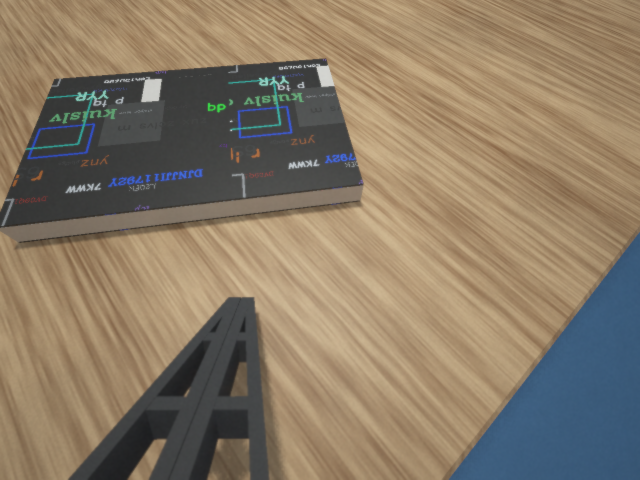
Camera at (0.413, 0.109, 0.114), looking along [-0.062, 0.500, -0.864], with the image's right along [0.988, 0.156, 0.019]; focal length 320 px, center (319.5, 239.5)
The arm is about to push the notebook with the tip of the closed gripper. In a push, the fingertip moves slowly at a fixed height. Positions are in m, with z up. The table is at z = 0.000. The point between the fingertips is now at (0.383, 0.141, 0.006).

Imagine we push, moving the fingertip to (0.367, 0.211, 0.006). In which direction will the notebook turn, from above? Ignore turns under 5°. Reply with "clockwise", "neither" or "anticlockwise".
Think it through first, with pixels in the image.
The push goes from (242, 305) to (249, 154).
In the image, it goes mostly up.
The center of mass is at (197, 136).
The push's line passes right of the center of mass.
Pushing up, right of the center of mass, turns it counterclockwise.
Answer: anticlockwise
